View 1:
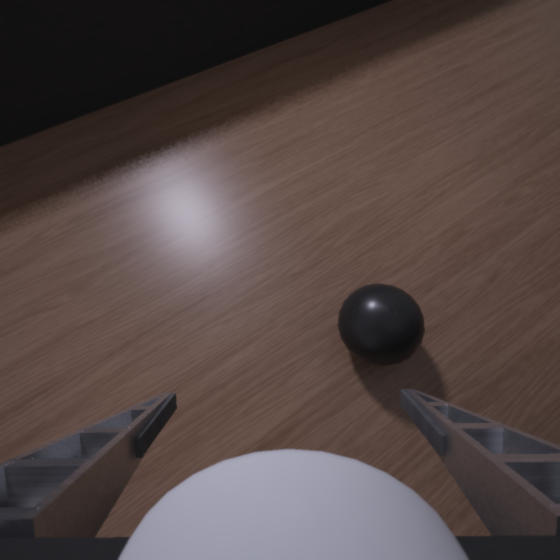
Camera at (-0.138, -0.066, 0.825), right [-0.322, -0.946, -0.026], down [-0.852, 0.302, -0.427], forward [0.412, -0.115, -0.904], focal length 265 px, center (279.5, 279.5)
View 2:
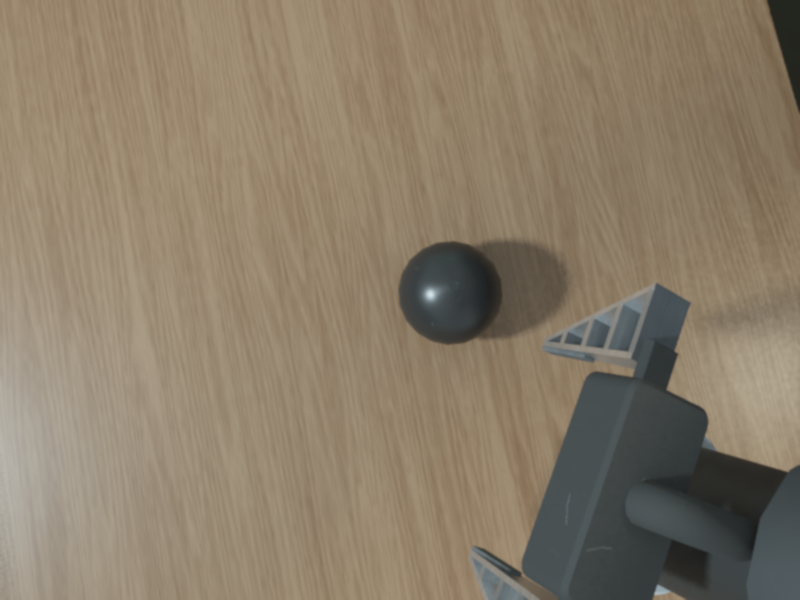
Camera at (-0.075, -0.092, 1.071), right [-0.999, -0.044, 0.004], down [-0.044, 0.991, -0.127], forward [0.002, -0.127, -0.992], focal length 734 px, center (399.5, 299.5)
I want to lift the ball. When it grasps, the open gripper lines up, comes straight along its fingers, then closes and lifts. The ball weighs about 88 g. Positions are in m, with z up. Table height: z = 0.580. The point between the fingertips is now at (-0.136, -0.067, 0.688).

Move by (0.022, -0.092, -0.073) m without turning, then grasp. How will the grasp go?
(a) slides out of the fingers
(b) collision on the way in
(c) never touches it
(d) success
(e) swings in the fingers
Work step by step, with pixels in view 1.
Open fingertips: (321, 332) and (454, 329)
Their height above the table: 0.034 m
Way in: clear.
The fingers overlap it by 0.028 m from their tips.
Width at the pads: 0.063 m
Once gripped, the pads press on it about 15° from head-on.
Weight: about 88 g
Center of mass: (378, 323)
The pads can hold that.
Answer: d

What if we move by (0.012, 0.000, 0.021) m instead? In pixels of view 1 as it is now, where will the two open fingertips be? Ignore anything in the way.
(154, 370) and (404, 366)

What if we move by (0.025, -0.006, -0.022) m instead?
(194, 354) and (372, 351)

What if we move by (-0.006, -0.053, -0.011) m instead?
(287, 377) and (489, 374)

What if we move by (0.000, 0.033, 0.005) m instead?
(97, 427) and (335, 424)

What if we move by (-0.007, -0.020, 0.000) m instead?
(220, 401) and (445, 398)

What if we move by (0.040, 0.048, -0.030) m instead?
(108, 360) and (278, 358)

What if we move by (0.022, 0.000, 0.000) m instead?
(169, 356) and (377, 352)

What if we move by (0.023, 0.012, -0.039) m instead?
(175, 370) and (341, 367)
